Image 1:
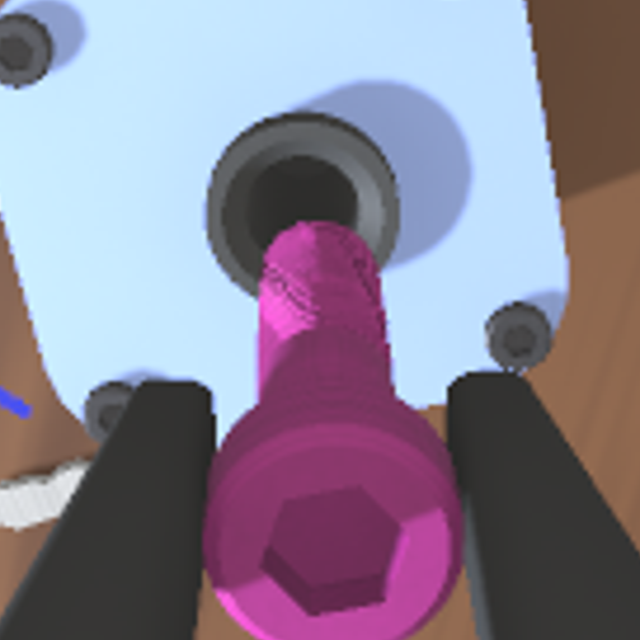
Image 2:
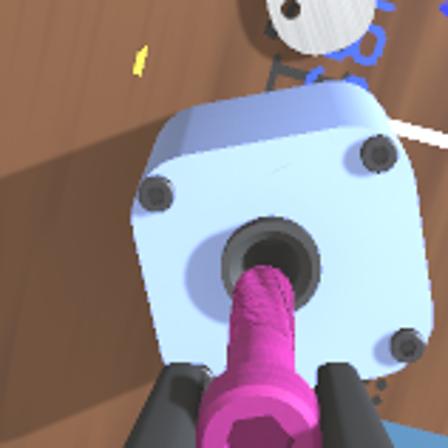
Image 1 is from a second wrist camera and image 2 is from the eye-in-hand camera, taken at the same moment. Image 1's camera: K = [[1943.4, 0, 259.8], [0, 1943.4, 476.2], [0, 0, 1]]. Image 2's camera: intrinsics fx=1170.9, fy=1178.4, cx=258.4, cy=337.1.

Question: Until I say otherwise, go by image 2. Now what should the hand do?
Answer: Move the held fastener 1.4 mm right and 0.8 mm away from the camera. Then guide it straight in.
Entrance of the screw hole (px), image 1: (302, 218)
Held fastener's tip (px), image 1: (319, 276)
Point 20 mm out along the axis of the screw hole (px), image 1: (301, 294)
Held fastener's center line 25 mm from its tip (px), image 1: (325, 386)
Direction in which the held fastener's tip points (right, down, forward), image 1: [0.01, -0.41, 0.91]
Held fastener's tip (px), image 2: (262, 293)
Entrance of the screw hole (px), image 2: (271, 270)
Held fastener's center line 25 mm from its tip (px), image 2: (261, 356)
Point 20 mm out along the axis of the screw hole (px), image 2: (272, 311)
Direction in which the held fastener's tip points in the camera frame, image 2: [0.01, -0.39, 0.92]
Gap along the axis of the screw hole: 13.7 mm
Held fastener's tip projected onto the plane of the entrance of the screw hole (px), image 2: (262, 266)
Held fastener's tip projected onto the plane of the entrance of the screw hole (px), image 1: (318, 225)
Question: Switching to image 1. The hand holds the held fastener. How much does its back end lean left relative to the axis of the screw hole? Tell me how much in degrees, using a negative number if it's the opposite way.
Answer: -1
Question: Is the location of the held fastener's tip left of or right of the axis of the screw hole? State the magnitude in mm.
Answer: 1.5 mm right
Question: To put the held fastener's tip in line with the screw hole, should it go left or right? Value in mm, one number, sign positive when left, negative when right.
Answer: +1.5
